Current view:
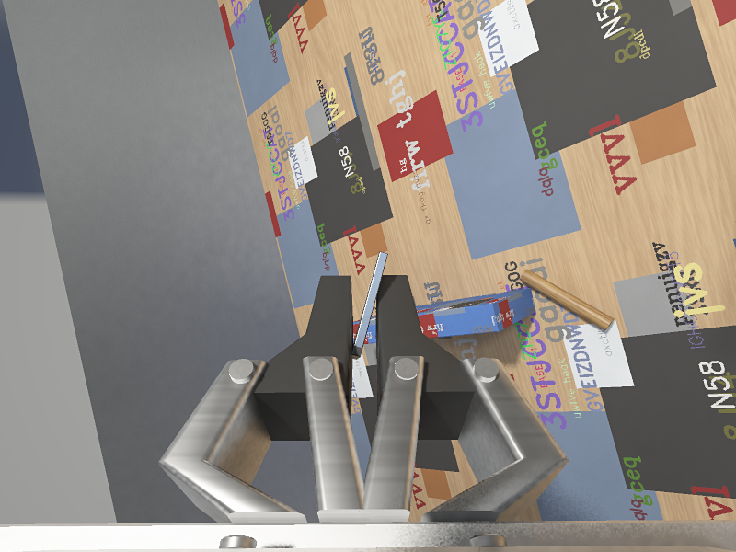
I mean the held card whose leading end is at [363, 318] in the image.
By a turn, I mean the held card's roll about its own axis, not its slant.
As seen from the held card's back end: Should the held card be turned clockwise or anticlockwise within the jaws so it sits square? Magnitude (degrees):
anticlockwise, 15°
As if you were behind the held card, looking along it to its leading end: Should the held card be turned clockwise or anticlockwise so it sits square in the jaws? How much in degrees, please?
anticlockwise, 15°
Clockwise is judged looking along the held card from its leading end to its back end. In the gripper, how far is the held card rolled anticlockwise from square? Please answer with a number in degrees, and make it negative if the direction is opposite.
+15
